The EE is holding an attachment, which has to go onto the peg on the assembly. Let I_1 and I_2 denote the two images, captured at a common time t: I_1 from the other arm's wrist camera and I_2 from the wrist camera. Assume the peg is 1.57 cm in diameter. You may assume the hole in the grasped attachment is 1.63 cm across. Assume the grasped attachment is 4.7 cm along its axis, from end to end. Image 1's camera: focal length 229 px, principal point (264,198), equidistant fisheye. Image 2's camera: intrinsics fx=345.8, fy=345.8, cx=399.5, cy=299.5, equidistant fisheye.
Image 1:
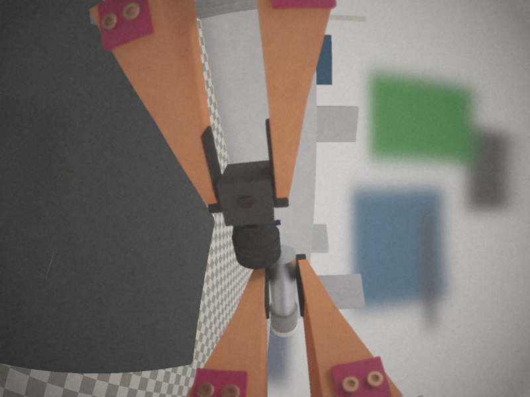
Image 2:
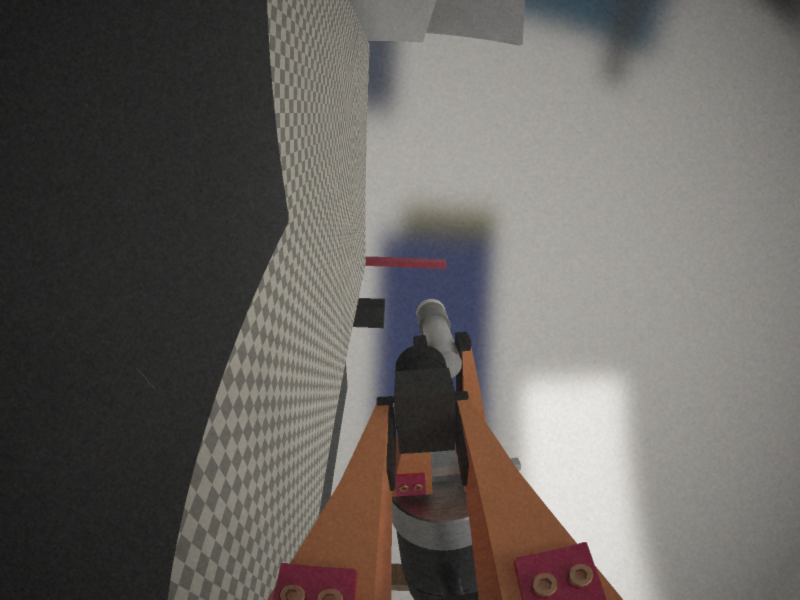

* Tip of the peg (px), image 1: (281,253)
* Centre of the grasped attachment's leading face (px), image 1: (258,254)
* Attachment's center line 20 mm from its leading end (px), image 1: (253,223)
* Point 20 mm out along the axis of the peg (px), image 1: (279,223)
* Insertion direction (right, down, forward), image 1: [0.08, 0.88, 0.47]
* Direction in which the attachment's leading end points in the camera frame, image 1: [0.10, 0.89, 0.45]
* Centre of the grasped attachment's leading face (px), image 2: (420,367)
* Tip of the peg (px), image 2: (445,365)
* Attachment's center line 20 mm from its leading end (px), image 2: (422,388)
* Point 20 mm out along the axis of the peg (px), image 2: (451,386)
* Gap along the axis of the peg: 1 mm
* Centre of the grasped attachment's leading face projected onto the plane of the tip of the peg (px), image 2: (420,367)
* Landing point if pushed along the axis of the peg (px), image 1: (258,254)
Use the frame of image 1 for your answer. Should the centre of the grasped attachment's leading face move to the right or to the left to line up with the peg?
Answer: Right
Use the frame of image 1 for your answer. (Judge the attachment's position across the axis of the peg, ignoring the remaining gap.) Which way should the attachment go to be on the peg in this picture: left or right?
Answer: right
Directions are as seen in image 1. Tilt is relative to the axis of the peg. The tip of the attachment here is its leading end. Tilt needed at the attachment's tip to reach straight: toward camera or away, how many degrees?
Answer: Away, 2°
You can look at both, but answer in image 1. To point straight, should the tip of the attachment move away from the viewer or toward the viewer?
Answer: away
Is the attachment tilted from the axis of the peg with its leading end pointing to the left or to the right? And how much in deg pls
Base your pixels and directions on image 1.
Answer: 1 degree right
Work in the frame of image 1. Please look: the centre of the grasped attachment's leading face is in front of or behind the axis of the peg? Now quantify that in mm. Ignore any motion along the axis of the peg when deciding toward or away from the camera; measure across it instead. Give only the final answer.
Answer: 1 mm behind
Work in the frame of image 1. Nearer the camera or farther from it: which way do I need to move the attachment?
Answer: Nearer the camera.
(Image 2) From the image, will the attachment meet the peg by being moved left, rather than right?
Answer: No
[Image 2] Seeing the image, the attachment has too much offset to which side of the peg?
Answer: The left
